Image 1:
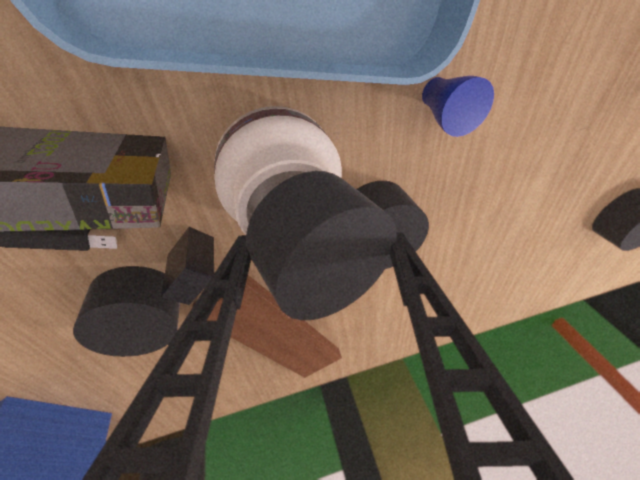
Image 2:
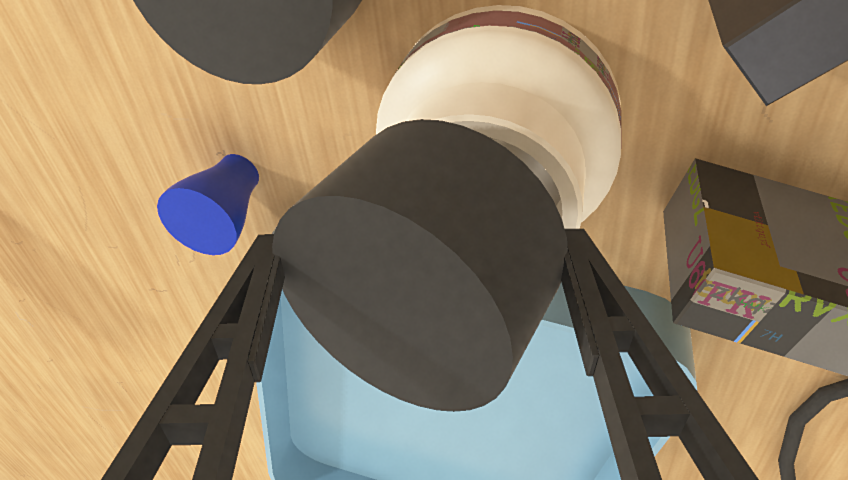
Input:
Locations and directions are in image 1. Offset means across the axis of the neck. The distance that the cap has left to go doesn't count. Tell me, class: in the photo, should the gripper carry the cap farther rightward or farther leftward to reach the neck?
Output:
It should carry it farther leftward.

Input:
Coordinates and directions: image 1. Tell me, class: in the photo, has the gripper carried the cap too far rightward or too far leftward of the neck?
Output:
It has carried it too far rightward.

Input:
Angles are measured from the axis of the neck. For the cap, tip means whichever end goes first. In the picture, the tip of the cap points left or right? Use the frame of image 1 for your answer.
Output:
left

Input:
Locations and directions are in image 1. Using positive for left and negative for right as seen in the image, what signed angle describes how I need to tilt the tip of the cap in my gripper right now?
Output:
-15°

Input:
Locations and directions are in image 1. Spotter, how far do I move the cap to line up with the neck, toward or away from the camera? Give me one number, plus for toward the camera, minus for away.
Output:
+3 mm
